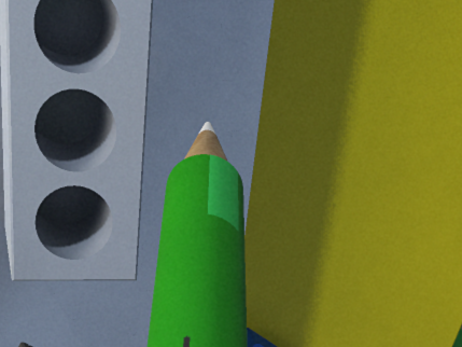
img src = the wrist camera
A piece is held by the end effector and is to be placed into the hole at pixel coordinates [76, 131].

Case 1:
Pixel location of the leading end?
(207, 125)
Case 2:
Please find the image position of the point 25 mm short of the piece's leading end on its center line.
(205, 169)
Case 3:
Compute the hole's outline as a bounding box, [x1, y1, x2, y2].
[34, 88, 116, 171]
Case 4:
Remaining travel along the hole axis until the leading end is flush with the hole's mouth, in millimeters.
Hard to tell when looking along the axis: roughly 0 to 20 mm. A look from the side would help.
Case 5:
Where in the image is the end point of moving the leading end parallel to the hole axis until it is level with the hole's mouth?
(199, 117)
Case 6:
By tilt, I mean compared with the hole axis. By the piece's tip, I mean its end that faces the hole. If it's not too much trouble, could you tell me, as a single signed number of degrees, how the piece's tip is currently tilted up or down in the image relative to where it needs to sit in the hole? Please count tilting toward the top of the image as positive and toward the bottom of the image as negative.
+12°
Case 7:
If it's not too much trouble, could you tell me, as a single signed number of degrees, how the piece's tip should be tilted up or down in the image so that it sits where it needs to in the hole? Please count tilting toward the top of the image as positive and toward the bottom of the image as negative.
-12°
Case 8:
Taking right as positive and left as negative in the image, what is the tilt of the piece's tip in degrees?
16°
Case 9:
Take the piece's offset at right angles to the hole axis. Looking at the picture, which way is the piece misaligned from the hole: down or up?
Up
